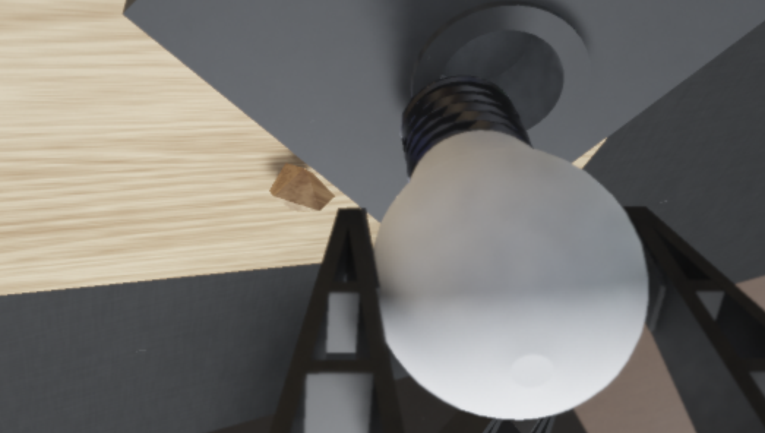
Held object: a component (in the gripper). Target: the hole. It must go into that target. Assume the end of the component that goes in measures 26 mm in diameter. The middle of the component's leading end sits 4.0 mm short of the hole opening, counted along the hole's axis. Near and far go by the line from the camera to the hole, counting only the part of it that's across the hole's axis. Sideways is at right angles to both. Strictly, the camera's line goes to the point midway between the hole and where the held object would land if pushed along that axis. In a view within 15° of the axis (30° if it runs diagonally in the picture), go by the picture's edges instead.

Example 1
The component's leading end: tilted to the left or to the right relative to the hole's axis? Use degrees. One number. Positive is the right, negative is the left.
1
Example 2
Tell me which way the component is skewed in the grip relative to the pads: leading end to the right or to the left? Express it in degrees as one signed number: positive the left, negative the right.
-3
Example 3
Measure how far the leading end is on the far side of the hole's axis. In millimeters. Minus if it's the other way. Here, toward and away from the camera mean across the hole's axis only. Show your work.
Leading end at (458, 125), hole at (501, 85)
Gap along the axis ≈ 4.0 mm
Pushed straight in, it lands at (454, 115)
Its miss has a component of 11.5 px further from the camera
Scale that way ≈ 3.82 px/mm
Offset = 11.5 / 3.82 = 3.0 mm
=> 3.0
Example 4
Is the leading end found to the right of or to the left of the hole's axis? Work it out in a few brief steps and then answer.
Leading end at (458, 125), hole at (501, 85)
Gap along the axis ≈ 4.0 mm
Pushed straight in, it lands at (454, 115)
Its miss has a component of 54.1 px to the left
Scale that way ≈ 4.66 px/mm
Offset = 54.1 / 4.66 = 11.6 mm
=> Left
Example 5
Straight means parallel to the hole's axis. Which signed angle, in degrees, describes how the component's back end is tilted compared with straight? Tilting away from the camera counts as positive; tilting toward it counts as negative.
-4°
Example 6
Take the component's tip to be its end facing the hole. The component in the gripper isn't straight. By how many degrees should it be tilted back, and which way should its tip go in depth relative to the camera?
4°, tip toward the camera
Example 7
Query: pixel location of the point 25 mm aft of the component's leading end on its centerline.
(476, 186)
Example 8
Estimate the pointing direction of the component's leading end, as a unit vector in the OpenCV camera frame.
[0.05, -0.45, 0.89]
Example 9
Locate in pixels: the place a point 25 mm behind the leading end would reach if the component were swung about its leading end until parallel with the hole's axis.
(482, 192)
